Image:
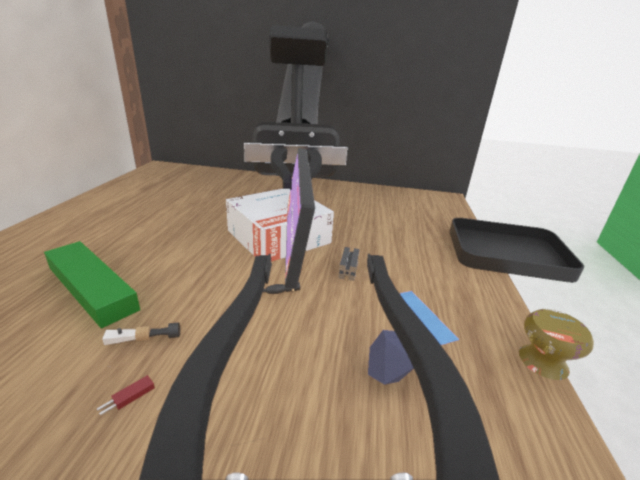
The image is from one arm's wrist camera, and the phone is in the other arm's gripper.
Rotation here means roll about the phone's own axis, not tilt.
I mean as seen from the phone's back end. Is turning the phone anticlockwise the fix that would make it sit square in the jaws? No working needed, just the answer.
no
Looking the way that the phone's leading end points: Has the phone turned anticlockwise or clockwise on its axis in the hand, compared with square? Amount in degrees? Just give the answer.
anticlockwise, 9°
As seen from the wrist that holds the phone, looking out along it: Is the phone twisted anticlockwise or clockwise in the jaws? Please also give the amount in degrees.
anticlockwise, 9°
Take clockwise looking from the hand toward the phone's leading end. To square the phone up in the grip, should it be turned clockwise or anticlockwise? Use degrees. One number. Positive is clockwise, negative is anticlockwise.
9
